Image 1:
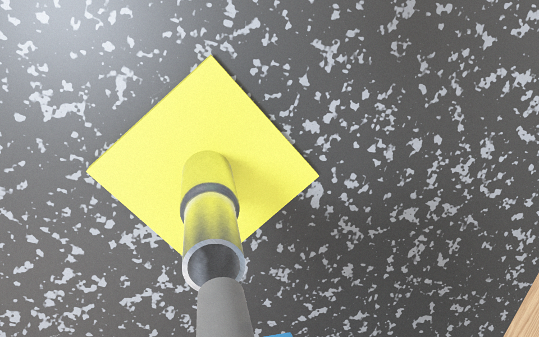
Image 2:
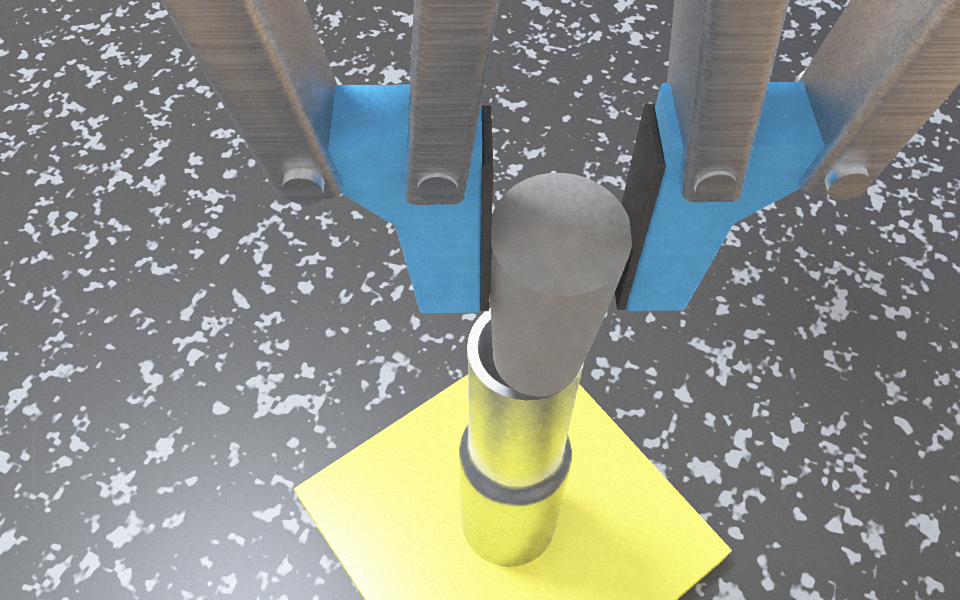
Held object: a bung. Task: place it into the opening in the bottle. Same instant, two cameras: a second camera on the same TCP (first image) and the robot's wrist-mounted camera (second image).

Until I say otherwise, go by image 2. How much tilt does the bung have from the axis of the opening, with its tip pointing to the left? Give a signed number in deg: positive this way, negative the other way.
1

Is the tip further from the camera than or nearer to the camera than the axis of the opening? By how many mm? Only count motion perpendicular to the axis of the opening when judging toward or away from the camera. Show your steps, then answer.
Image 2: tip at (537, 354), opening at (526, 347)
Image 1: tip at (220, 295), opening at (213, 267)
Let g be the gap along the axis, d the offset away from image 2's camera, and s the offset to the right in image 2
s ≈ 2.2 mm
In image 2 it looks -1.0 mm out along the axis: 0.51 g + 0.86 d - 0.01 s = -1.0
In image 1 it looks 9.7 mm out along the axis: 0.52 g - 0.85 d + 0.08 s = 9.7
Solving: g = 8.4 mm, d = -6.1 mm
=> 6.1 mm nearer

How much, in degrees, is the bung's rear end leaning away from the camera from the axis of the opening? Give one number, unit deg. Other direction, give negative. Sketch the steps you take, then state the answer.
If it were straight, the bung would be seen about 30° from end-on
It's seen about 23° from end-on
Its rear end leans 30 - 23 = 7° nearer to the camera, so its tip points further from the camera
=> -7

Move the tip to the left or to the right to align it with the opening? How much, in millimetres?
2.2 mm left
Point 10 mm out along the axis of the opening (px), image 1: (215, 282)
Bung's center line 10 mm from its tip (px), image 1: (222, 316)
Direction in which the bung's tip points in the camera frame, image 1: [-0.16, -0.44, 0.88]
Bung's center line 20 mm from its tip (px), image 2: (547, 304)
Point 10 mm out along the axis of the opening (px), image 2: (529, 319)
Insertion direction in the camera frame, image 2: [-0.01, 0.55, 0.83]
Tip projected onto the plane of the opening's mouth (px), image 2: (534, 376)
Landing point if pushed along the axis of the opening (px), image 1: (219, 281)

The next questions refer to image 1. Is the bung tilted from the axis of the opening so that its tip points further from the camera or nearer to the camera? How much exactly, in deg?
7° nearer

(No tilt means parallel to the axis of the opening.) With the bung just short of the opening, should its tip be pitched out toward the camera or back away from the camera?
Back away from the camera
